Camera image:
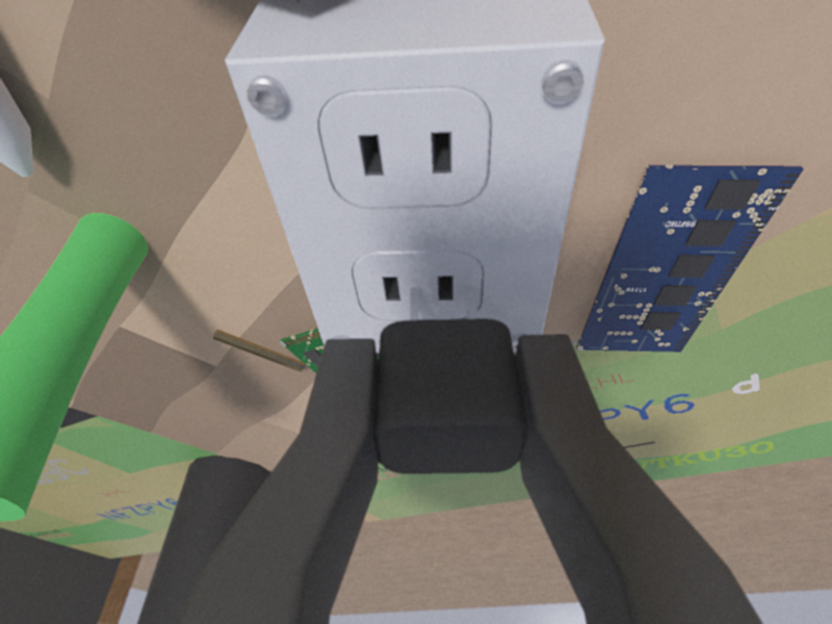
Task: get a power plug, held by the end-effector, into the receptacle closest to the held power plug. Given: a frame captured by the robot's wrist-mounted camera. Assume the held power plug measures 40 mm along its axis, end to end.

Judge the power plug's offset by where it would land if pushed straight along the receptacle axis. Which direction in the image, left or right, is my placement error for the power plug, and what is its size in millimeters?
Right, 5.4 mm
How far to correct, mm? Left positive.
5.4 mm
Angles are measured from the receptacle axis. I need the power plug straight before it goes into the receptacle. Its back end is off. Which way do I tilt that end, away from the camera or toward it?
Away from the camera.
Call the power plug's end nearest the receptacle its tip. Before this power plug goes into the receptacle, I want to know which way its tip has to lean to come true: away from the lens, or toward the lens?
Toward the lens
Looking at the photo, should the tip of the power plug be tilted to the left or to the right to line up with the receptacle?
To the right.
